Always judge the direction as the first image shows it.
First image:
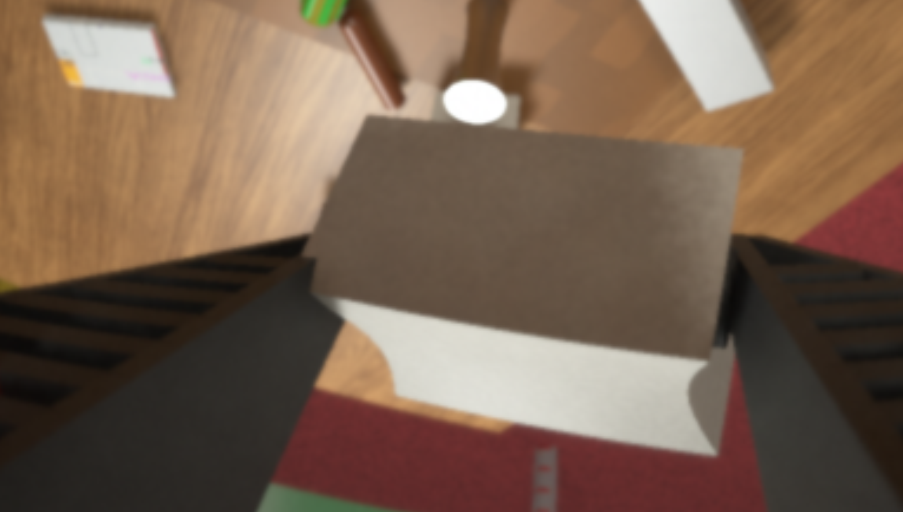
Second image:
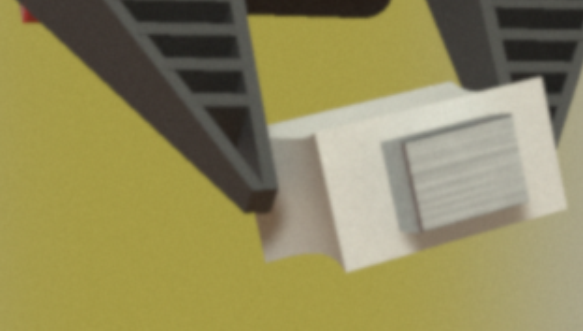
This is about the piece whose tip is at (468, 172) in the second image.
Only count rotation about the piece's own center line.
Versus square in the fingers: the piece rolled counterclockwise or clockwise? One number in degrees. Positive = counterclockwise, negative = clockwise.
-12
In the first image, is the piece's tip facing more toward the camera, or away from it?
Away
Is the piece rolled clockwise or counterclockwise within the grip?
Clockwise
